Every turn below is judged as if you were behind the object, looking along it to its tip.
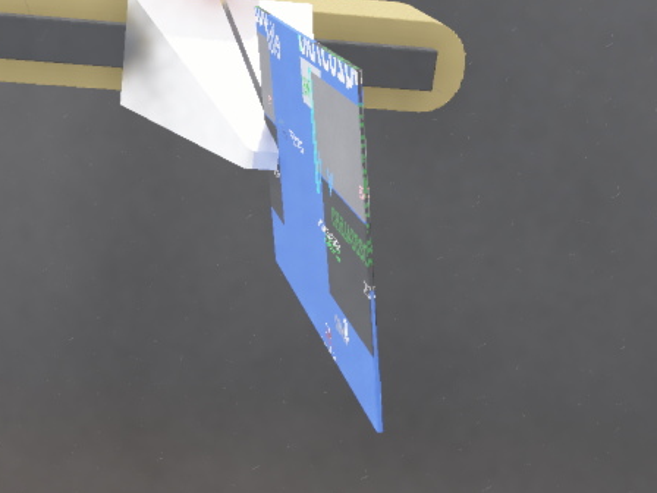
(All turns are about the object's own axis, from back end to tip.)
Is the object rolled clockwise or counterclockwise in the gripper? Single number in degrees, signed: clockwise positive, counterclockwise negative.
11
